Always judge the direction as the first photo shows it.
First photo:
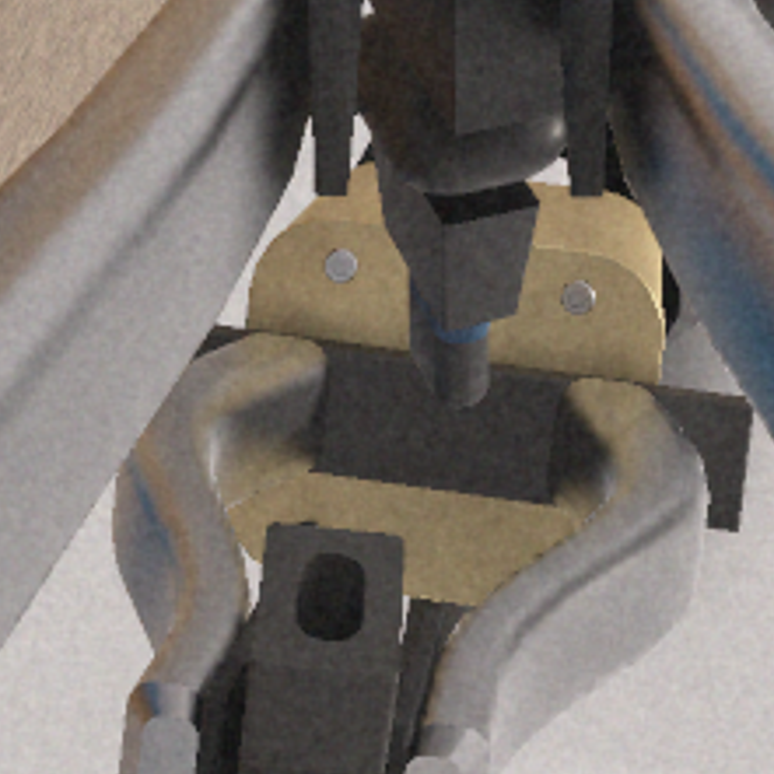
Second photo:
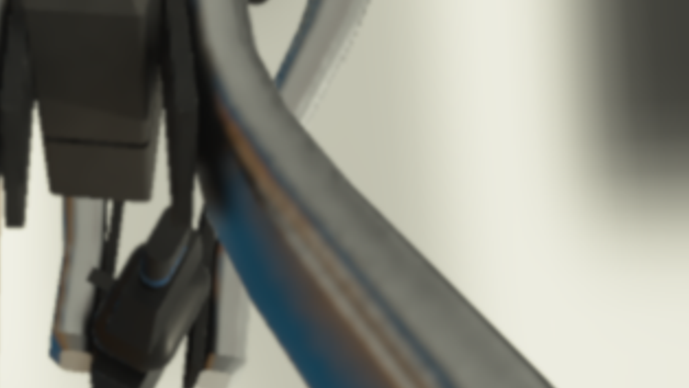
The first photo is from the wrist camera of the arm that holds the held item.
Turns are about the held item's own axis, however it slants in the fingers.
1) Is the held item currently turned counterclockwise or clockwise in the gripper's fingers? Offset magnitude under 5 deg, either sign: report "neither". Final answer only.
Counterclockwise

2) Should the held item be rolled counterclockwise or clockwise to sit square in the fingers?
Clockwise
